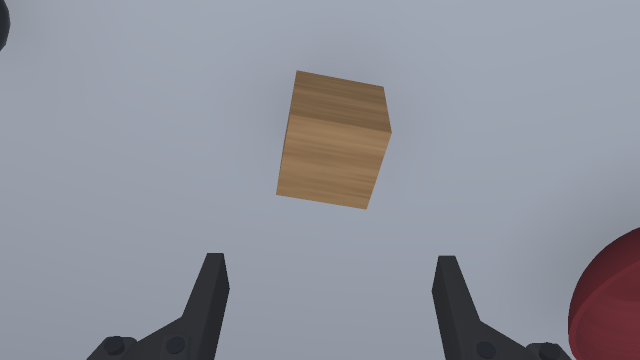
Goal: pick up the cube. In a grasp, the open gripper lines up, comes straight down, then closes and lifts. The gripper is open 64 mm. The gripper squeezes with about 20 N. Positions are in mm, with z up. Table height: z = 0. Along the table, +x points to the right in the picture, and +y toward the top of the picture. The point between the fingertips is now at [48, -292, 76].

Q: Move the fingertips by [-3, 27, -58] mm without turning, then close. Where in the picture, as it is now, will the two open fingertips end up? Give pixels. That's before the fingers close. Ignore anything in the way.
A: [237, 103] and [411, 104]

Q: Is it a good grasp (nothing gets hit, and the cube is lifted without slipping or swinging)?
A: Yes.

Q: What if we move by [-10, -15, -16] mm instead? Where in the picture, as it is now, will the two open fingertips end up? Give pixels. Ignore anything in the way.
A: [210, 268] and [392, 270]

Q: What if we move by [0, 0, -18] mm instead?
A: [236, 232] and [426, 234]

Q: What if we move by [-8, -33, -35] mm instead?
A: [231, 262] and [389, 264]

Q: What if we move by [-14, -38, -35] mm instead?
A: [217, 269] and [373, 271]
